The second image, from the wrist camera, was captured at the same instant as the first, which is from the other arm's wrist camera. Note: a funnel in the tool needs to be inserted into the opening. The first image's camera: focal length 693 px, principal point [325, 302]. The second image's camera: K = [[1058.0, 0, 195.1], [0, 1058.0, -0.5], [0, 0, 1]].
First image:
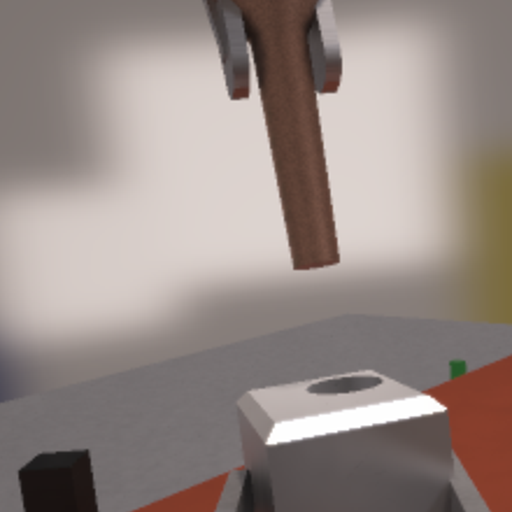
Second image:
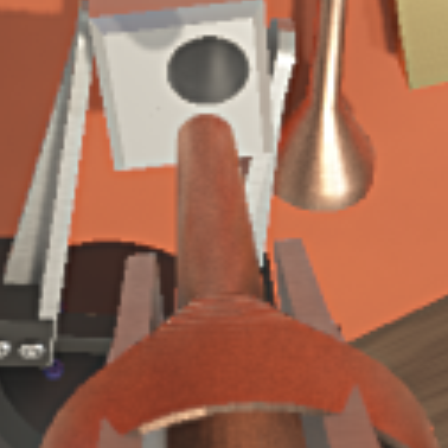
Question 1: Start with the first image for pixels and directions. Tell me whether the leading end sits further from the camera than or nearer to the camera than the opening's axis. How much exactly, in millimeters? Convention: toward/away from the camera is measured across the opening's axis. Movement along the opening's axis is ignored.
3 mm further
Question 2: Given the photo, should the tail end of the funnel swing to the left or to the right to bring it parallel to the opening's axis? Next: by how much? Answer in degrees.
3 degrees right
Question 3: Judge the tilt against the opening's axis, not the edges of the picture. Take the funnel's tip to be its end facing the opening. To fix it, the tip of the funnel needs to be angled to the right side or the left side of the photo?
It needs to be angled to the left side.
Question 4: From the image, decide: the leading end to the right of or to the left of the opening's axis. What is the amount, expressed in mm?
3 mm left
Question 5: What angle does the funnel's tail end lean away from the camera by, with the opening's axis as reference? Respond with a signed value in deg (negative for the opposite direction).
8
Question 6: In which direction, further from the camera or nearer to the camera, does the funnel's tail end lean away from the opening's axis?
Further
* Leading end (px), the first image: [316, 265]
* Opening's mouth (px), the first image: [344, 384]
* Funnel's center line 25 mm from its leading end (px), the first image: [296, 143]
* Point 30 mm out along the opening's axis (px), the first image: [326, 233]
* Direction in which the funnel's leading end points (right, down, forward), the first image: [0.17, 0.98, -0.06]
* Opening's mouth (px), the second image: [208, 71]
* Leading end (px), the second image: [205, 139]
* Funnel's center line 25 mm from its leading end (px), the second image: [213, 227]
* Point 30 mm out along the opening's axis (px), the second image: [221, 178]
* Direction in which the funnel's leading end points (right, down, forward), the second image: [-0.04, -0.37, 0.93]
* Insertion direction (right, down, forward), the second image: [-0.06, -0.51, 0.86]
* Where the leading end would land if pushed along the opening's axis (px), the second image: [196, 57]
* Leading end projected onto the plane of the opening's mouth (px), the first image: [331, 383]
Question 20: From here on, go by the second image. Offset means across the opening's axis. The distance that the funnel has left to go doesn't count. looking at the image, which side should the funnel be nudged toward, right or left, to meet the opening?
right
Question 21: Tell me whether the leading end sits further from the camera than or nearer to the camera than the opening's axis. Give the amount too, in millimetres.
3 mm nearer
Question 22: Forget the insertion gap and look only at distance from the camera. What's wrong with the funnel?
Too close to the camera.
